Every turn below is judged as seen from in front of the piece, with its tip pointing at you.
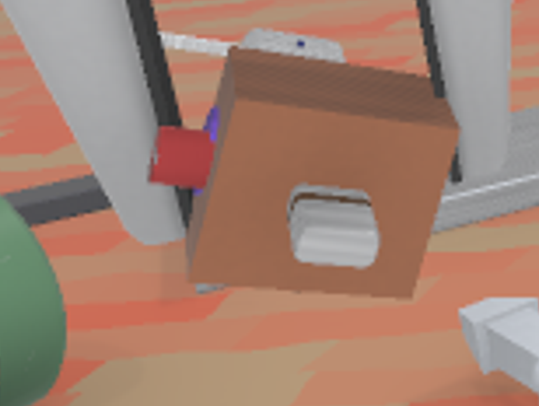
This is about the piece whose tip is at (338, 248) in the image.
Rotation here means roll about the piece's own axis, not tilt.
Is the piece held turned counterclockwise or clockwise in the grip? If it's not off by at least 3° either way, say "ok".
clockwise
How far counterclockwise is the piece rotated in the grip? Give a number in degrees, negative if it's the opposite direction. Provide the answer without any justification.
-24
